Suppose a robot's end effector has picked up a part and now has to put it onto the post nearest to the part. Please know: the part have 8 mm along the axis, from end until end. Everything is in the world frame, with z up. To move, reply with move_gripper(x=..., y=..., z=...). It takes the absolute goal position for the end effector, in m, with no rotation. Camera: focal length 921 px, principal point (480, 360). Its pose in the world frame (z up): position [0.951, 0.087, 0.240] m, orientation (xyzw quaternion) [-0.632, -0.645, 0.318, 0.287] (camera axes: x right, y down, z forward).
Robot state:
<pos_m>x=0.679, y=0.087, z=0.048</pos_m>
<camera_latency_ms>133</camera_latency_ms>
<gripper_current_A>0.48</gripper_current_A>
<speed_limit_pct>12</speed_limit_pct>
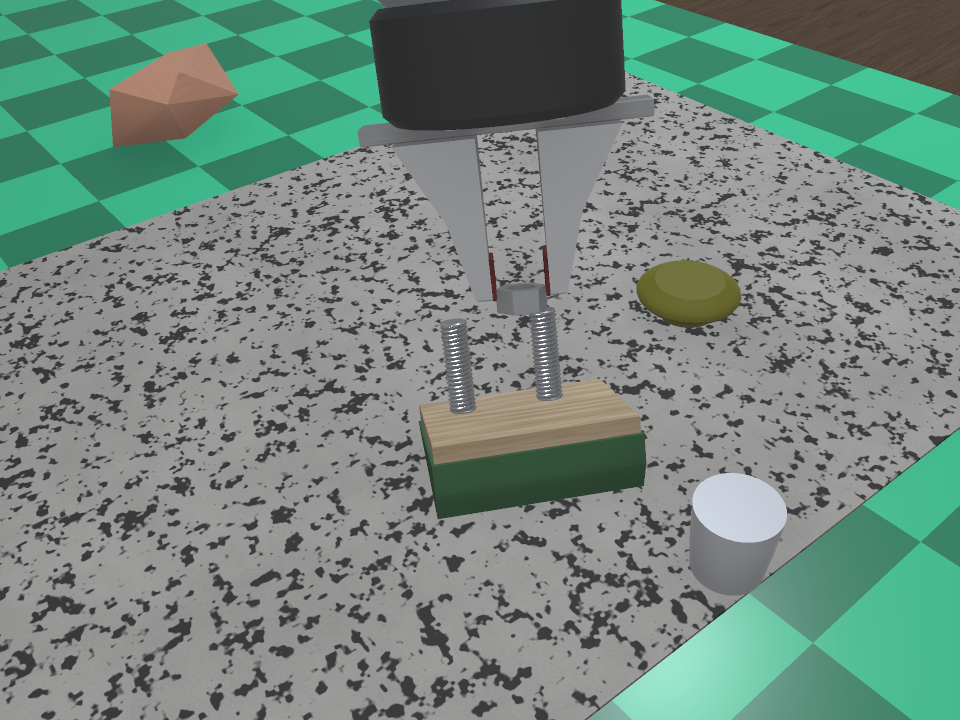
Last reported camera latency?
133 ms
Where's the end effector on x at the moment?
0.679 m
